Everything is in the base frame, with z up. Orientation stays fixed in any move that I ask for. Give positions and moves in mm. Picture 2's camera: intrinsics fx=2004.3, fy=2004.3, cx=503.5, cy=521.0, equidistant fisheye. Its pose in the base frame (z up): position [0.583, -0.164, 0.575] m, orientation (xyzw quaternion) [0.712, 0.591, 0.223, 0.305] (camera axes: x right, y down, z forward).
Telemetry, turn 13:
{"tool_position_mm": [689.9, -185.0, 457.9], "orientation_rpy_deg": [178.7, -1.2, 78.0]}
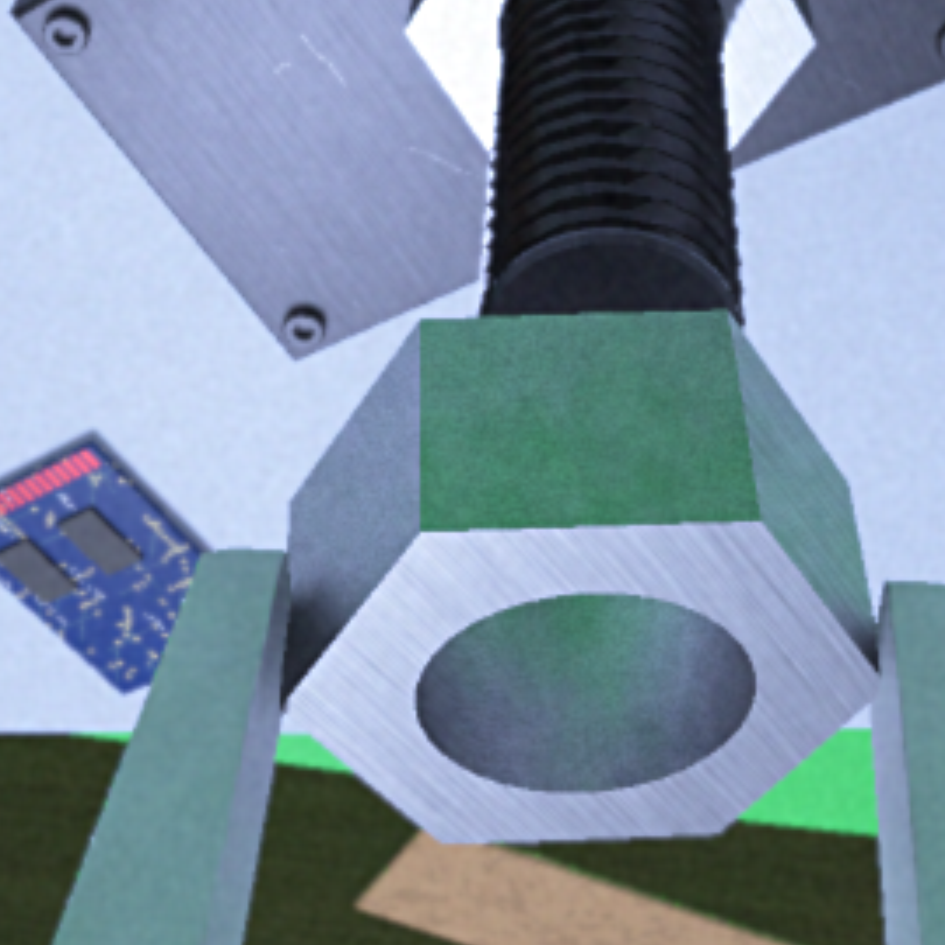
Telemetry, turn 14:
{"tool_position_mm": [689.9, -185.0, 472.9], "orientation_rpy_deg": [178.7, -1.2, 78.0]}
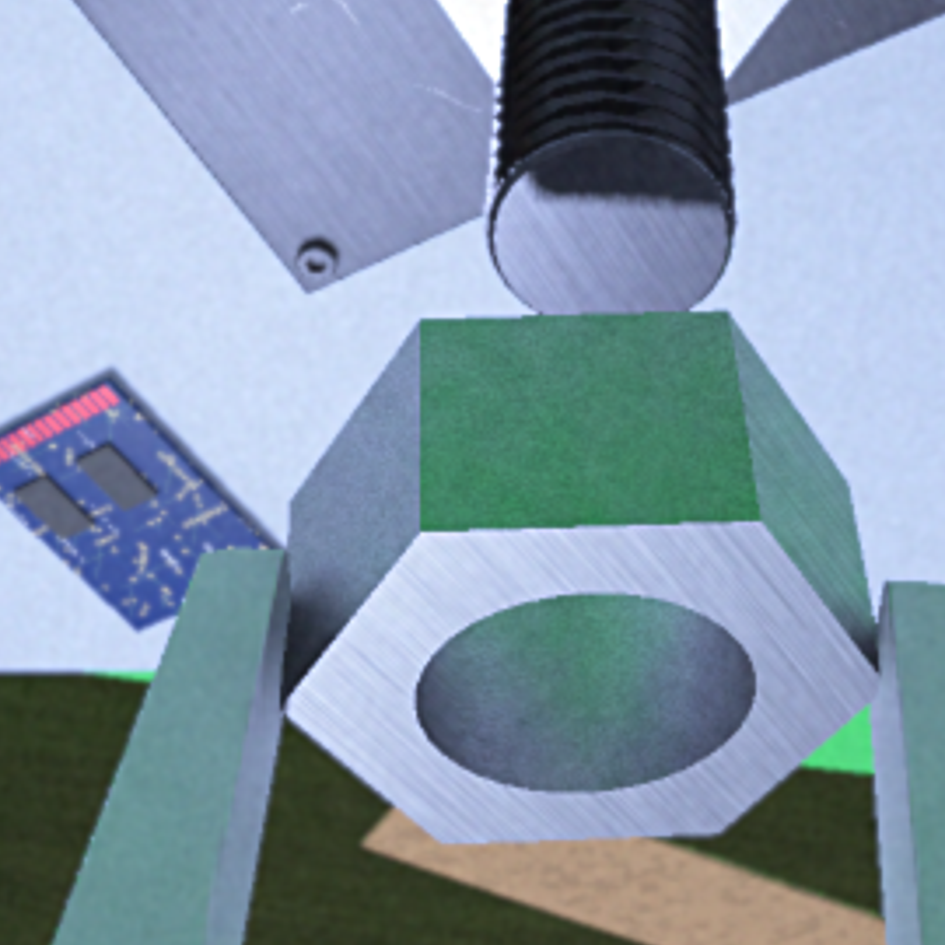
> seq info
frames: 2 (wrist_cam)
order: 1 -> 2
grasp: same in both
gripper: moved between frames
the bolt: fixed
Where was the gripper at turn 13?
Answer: [689.9, -185.0, 457.9]
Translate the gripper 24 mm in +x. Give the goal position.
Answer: [713.9, -185.0, 472.9]
